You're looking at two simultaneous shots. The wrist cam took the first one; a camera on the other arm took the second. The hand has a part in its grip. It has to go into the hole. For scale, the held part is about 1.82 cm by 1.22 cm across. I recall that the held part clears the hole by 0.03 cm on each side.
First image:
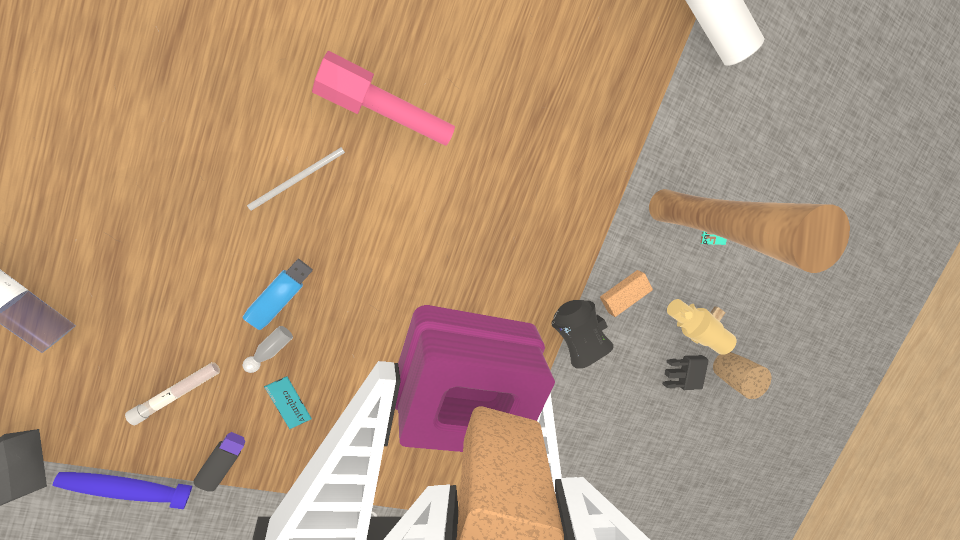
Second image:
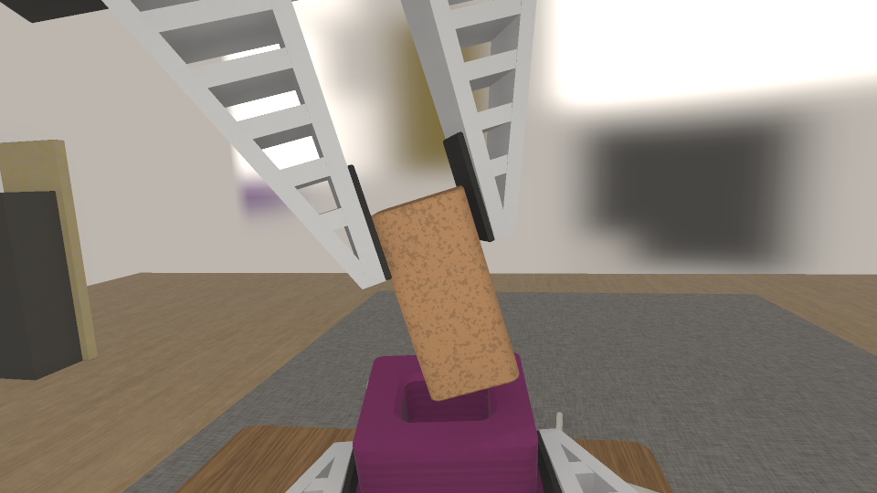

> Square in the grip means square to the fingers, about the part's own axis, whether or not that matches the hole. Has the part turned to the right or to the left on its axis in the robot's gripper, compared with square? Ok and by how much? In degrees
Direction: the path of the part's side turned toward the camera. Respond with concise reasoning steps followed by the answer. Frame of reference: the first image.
Across its tip, its midline runs from (468, 424) to (536, 442)
Square in the fingers, that would run from (466, 435) to (537, 431)
So it's rolled about 20° to the right
So: right, 20°
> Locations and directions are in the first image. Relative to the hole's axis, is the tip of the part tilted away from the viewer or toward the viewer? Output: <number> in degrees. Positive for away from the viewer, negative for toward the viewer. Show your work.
If it were straight, the part would be seen about 48° from end-on
It's seen about 31° from end-on
Its back end leans 48 - 31 = 17° toward the viewer, so its tip points away from the viewer
So: 17
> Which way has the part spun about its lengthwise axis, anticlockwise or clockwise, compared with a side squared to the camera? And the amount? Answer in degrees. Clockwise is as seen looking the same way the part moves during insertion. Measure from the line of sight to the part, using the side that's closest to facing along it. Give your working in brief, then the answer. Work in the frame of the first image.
Across its tip, its midline runs from (468, 424) to (536, 442)
Square to the camera, that would run from (466, 435) to (537, 431)
So it's rolled about 20° clockwise
So: clockwise, 20°
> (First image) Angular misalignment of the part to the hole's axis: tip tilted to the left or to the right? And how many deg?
right, 7°
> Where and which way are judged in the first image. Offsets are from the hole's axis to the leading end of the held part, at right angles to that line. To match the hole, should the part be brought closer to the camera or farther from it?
Closer
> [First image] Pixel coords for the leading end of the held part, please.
(502, 433)
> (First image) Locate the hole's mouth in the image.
(477, 412)
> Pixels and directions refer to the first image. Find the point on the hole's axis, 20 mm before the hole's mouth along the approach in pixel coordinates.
(491, 475)
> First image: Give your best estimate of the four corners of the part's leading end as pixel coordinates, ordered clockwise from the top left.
(474, 403), (543, 421), (529, 462), (461, 445)
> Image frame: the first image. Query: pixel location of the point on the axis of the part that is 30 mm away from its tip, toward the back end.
(507, 515)
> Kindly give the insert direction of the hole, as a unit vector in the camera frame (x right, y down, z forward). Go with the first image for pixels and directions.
[-0.18, -0.48, 0.86]
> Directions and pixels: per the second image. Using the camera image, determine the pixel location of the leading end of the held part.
(474, 377)
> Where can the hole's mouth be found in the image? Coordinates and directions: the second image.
(445, 395)
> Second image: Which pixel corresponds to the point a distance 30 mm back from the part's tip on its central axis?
(430, 241)
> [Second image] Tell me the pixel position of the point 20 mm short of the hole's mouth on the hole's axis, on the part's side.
(440, 314)
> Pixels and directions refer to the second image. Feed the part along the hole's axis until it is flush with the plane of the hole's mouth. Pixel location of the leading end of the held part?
(475, 398)
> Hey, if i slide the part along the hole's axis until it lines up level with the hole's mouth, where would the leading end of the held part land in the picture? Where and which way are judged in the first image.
(498, 418)
